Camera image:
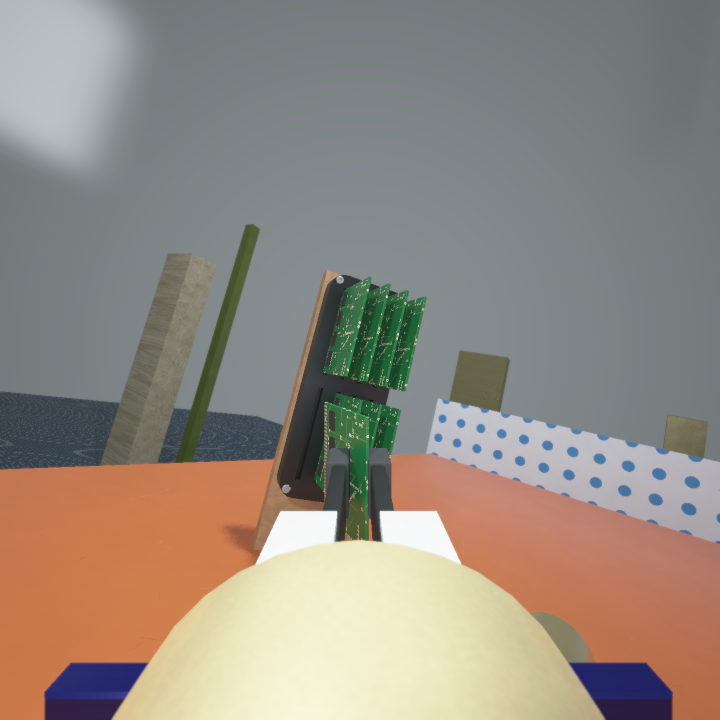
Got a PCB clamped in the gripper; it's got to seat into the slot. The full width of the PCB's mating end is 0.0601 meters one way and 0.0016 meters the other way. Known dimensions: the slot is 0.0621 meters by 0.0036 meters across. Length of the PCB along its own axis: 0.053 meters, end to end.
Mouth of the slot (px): (309, 433)
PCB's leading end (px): (325, 455)
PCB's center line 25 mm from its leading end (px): (343, 468)
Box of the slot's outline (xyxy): [294, 387, 323, 480]
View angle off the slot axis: 17 degrees
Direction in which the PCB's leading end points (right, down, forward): [-0.43, 0.01, 0.90]
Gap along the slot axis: 43 mm
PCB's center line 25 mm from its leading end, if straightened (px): (338, 467)
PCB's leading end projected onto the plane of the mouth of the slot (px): (308, 439)

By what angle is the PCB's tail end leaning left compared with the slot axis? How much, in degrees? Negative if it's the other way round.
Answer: -5

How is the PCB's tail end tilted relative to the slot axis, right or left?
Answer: Right

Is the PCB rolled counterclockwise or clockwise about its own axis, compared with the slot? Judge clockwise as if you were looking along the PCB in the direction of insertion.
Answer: Counterclockwise

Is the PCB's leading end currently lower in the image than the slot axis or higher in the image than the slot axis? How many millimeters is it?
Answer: 5 mm lower
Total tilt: 5 degrees
